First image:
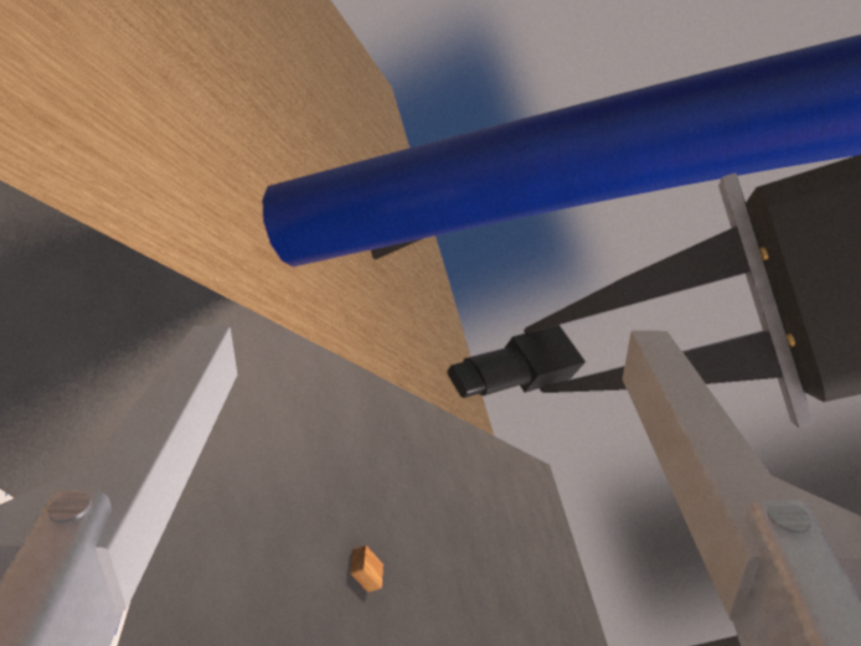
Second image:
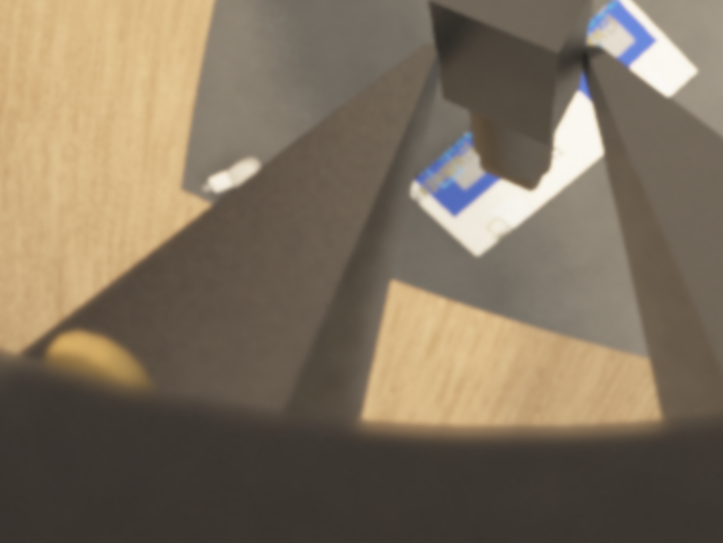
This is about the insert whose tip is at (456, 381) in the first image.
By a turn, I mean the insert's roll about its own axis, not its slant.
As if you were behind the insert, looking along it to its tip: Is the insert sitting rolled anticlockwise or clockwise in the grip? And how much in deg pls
27 degrees clockwise
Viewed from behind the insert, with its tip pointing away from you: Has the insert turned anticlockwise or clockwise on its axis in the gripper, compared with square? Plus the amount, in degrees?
27 degrees clockwise
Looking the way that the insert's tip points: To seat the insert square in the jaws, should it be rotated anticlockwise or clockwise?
anticlockwise
